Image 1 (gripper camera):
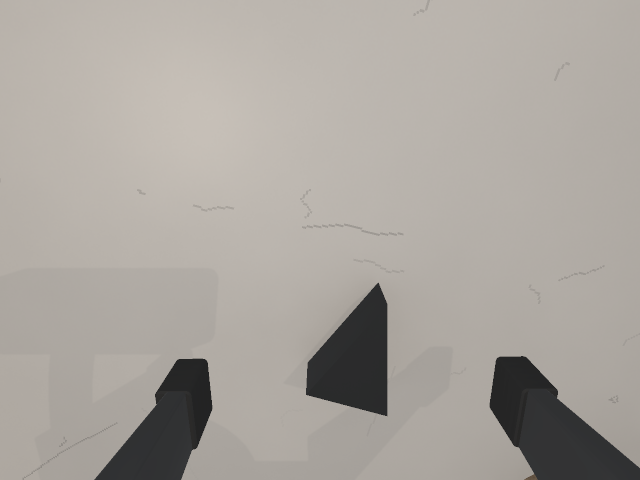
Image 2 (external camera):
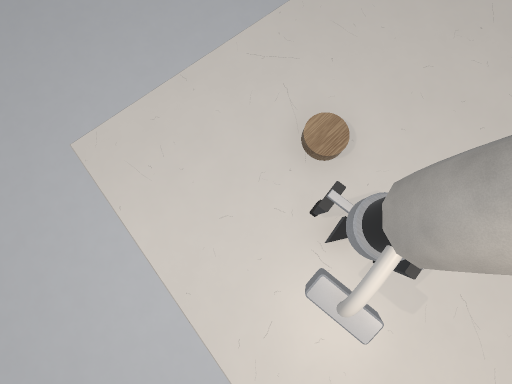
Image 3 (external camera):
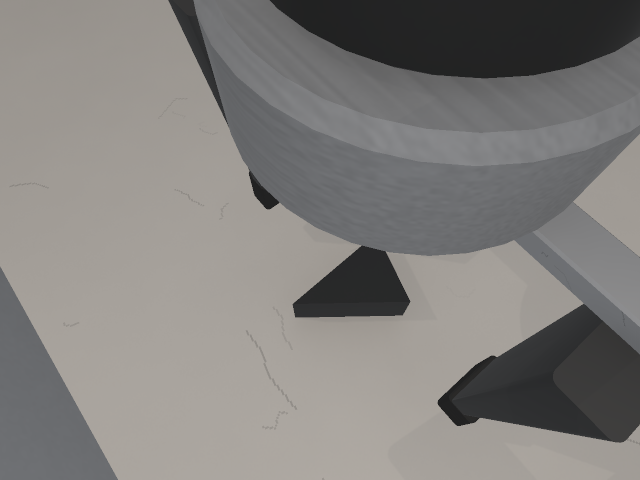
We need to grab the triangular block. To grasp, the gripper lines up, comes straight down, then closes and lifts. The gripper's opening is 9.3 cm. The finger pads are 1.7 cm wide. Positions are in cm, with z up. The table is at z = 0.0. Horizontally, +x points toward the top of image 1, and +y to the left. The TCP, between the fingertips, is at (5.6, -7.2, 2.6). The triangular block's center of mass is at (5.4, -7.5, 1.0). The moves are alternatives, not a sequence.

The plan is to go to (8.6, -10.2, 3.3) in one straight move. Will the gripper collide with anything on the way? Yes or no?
No

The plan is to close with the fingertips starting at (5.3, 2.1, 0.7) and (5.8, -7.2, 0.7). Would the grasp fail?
Yes

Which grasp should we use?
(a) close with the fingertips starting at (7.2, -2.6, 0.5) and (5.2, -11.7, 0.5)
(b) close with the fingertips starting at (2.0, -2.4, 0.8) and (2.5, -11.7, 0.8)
(a)
